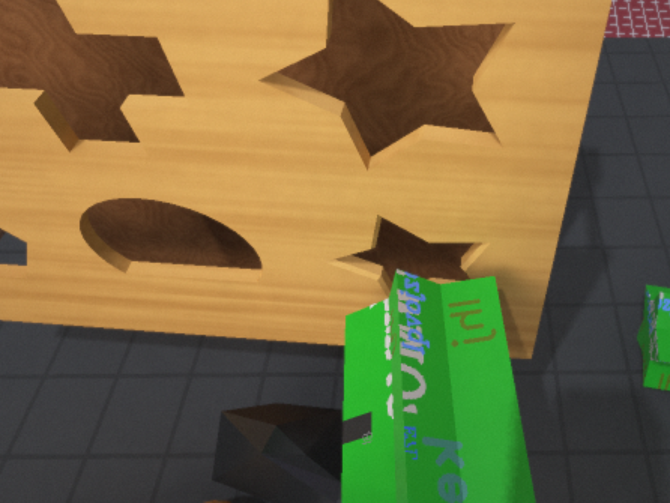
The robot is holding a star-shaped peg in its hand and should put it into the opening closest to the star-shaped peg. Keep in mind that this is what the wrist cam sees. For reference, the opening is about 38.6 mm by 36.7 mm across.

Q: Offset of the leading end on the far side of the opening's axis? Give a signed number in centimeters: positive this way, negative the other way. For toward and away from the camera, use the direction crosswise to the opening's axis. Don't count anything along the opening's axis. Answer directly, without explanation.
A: 0.50

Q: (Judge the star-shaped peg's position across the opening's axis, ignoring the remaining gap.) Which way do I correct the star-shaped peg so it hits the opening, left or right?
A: left

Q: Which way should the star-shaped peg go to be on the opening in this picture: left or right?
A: left

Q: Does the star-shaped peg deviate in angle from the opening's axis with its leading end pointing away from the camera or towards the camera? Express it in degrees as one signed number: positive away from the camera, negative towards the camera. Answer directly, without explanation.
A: 2

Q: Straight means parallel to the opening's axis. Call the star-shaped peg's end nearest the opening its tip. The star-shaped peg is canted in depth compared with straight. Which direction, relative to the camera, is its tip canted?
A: Away from the camera

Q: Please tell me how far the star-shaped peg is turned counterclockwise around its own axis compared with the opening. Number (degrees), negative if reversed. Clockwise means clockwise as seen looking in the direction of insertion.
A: 0

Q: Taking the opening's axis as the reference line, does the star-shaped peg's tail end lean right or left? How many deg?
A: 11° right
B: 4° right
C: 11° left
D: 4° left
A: A

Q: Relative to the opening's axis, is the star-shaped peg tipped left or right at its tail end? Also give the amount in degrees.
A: Right, 11°

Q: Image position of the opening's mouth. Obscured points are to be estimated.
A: (414, 267)

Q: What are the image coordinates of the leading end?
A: (427, 307)

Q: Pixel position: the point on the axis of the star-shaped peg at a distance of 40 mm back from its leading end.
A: (443, 497)

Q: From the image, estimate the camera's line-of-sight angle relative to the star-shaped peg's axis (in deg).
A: 62°

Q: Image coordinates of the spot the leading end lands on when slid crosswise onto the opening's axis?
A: (410, 295)

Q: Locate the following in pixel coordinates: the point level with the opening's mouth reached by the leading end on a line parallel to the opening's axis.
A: (430, 280)
